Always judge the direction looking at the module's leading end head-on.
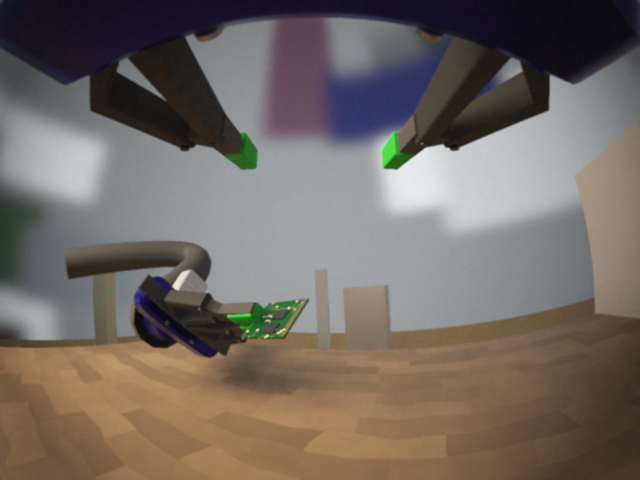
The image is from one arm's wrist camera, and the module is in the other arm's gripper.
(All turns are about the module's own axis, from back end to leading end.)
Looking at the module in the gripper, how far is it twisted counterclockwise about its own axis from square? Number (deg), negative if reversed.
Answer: -17
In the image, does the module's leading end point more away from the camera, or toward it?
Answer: toward
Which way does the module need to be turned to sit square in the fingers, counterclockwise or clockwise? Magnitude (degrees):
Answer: counterclockwise, 17°
